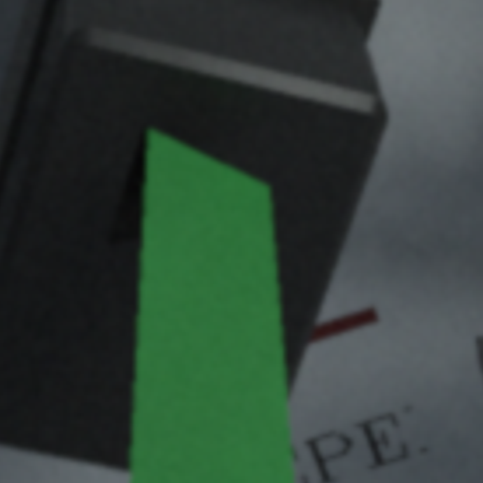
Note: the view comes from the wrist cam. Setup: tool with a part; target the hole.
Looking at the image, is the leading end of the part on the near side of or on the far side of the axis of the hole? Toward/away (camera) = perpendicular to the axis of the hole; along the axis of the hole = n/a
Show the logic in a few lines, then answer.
Tip at [190, 188], hole at [163, 195]
Gap along the axis ≈ 8.7 mm
Pushed straight in, it lands at [188, 151]
Its miss has a component of 43.2 px to the near side
Scale that way ≈ 7.61 px/mm
Offset = 43.2 / 7.61 = 5.7 mm
Answer: Near side

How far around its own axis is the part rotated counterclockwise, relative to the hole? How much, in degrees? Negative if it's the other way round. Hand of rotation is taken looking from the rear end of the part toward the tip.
17

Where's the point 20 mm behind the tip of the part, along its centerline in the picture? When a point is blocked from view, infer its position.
[190, 290]

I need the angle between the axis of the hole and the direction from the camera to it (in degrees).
30

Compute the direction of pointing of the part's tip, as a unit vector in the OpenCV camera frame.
[-0.04, -0.31, 0.95]

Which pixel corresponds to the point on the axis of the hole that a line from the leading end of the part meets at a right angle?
[164, 235]
